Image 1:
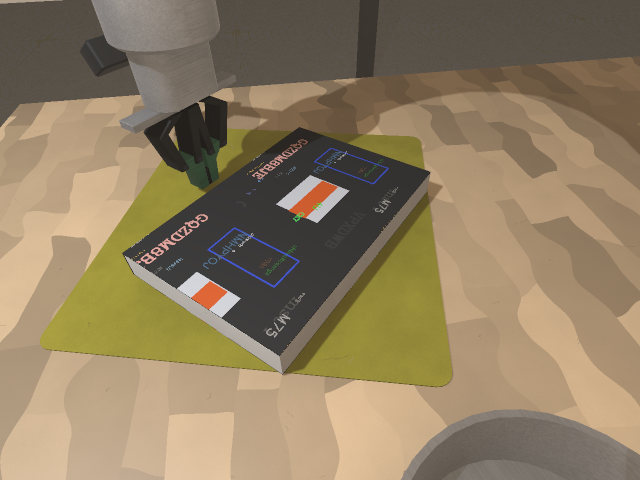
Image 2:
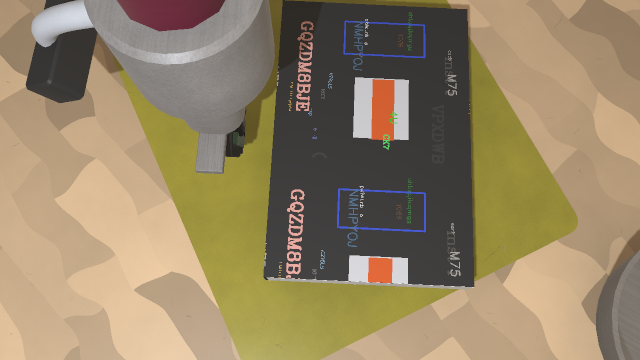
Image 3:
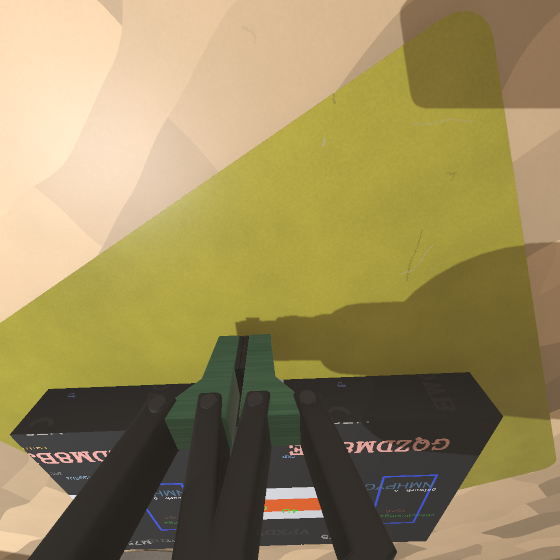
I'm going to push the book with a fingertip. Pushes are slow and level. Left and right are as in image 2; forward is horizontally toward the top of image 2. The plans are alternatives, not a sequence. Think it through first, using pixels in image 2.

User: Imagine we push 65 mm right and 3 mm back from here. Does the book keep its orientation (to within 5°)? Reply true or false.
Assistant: Center of mass: [370, 139]
Path: [234, 134] to [322, 138]
The line of the push goes through the center of mass.
That leaves almost no lever to turn it.
Answer: true

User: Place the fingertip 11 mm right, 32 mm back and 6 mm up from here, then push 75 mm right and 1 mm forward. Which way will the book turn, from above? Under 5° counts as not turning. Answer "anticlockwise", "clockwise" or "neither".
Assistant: Center of mass: [370, 139]
Path: [246, 174] to [353, 173]
Looking along the push, its line passes 27 mm right of the center of mass.
Pushing on the right turns it counterclockwise.
Answer: anticlockwise
